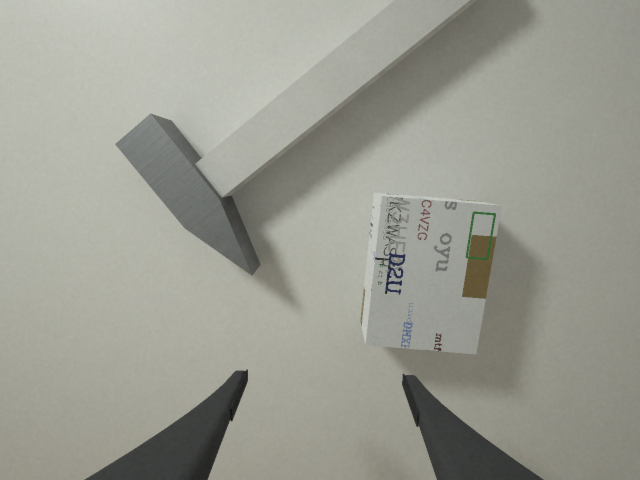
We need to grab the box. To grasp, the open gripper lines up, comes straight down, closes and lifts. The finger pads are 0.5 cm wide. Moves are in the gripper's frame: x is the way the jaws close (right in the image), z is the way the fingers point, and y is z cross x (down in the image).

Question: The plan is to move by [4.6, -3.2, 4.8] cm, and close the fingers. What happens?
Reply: It's held firmly, and lifts cleanly.
